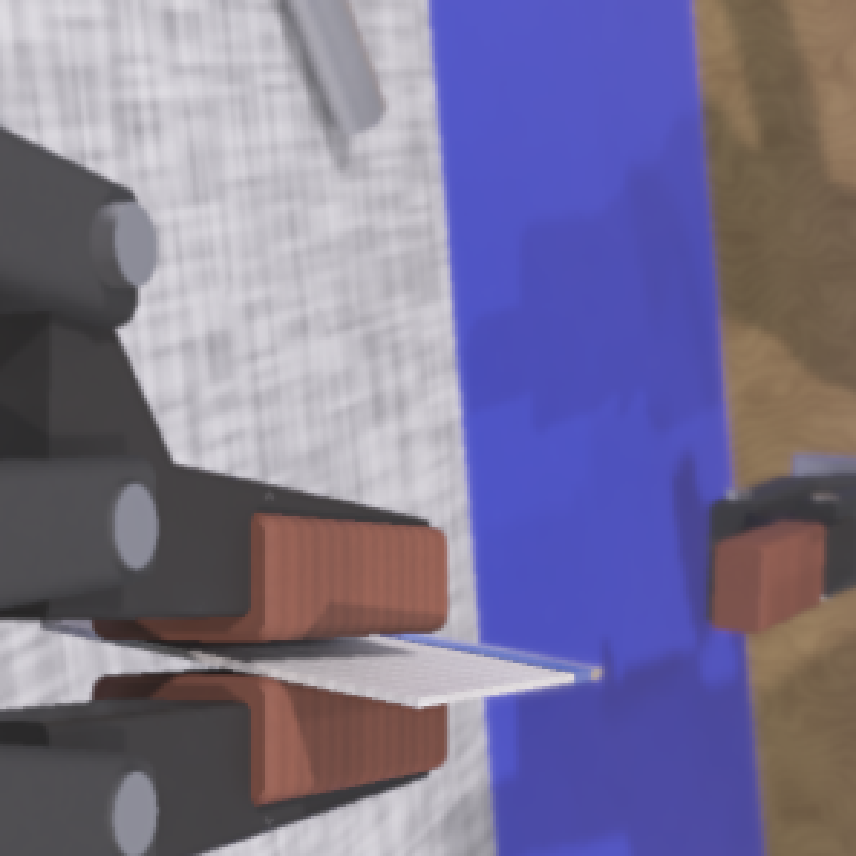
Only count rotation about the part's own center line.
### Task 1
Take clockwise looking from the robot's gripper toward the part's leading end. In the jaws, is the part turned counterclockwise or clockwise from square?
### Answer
clockwise
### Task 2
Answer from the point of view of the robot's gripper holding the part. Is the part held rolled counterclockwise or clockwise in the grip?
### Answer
clockwise
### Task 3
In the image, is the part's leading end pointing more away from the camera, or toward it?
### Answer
away
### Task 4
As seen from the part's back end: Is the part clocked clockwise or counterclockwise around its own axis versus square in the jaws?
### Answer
clockwise
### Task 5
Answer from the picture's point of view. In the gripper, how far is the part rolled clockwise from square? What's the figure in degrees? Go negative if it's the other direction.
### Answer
+10
